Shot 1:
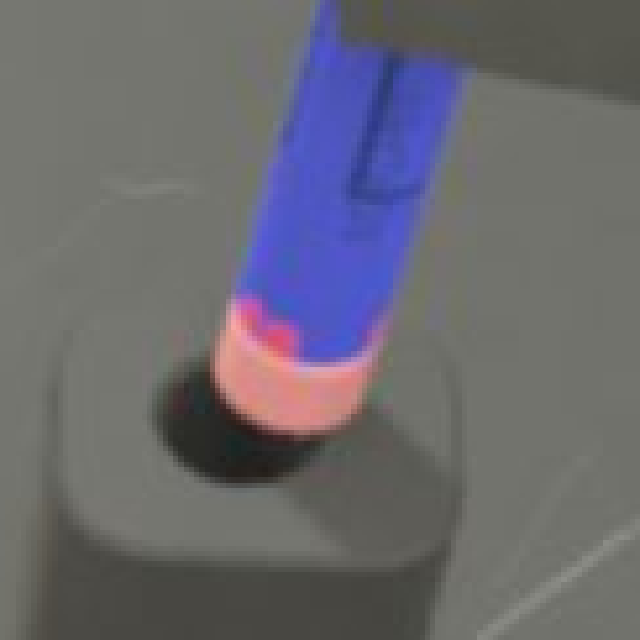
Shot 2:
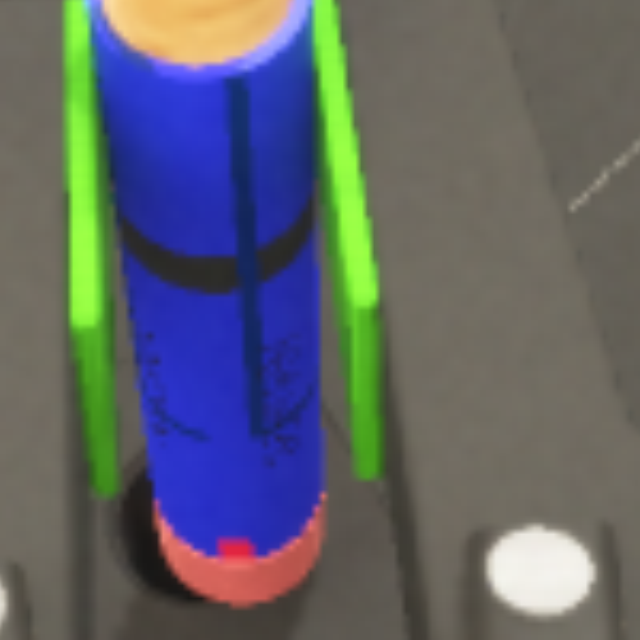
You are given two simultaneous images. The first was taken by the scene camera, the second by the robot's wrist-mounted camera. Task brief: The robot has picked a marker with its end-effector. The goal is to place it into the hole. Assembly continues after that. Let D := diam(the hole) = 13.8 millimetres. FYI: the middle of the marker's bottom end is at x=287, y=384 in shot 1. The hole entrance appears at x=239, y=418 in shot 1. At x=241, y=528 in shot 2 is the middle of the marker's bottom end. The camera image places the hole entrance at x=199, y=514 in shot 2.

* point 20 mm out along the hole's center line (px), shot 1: x=269, y=273
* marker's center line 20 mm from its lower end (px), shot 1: x=335, y=226
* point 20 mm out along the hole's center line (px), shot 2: x=161, y=398
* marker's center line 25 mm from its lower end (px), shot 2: x=230, y=386
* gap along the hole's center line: 2.5 mm
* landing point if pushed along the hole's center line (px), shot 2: x=245, y=542
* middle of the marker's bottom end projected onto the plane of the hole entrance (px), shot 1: x=283, y=401
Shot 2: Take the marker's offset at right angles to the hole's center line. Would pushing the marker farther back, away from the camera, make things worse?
No
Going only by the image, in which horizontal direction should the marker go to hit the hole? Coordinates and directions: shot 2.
Leftward
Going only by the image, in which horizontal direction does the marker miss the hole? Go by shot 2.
Rightward
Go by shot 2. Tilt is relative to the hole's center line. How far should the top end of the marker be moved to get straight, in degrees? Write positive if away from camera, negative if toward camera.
+3°
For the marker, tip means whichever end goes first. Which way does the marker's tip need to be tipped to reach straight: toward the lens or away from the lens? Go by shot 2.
Toward the lens, by 3°.
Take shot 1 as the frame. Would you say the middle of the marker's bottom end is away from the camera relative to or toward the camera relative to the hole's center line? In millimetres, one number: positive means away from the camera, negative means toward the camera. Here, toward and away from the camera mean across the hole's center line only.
2.8
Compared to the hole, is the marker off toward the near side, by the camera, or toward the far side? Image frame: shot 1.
Toward the far side, 2.8 mm.
